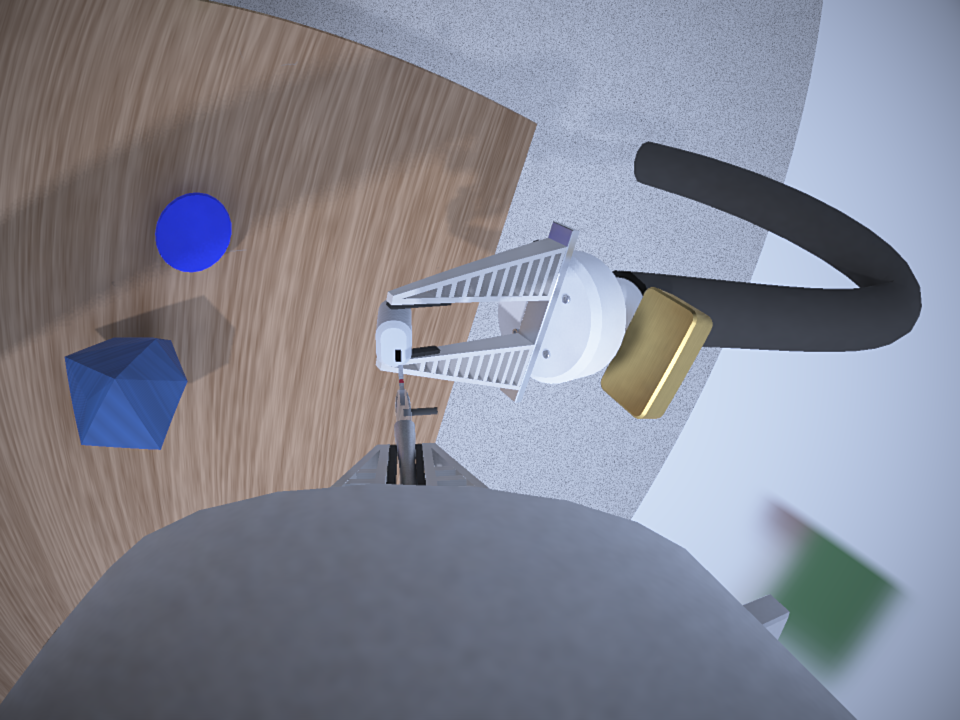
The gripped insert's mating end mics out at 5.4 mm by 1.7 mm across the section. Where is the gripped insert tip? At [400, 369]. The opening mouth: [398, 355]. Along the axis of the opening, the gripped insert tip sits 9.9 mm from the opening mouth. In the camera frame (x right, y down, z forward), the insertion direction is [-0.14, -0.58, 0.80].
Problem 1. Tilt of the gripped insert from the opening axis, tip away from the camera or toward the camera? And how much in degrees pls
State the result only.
away, 2°
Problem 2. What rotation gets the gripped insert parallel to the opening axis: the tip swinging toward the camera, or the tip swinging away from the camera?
toward
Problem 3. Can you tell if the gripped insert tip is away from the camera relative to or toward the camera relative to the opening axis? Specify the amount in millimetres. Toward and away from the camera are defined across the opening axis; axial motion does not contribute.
toward, 0.7 mm
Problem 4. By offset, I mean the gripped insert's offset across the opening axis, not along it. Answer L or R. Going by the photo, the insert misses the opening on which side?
R
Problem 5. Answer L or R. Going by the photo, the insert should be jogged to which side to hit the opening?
L
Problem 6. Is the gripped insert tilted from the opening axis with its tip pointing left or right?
left
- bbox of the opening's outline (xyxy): [395, 349, 401, 361]
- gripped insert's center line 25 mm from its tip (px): [403, 410]
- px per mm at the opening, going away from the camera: 2.0
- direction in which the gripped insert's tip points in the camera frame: [-0.18, -0.55, 0.82]
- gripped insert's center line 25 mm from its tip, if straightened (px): [400, 412]
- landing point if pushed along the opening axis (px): [400, 354]
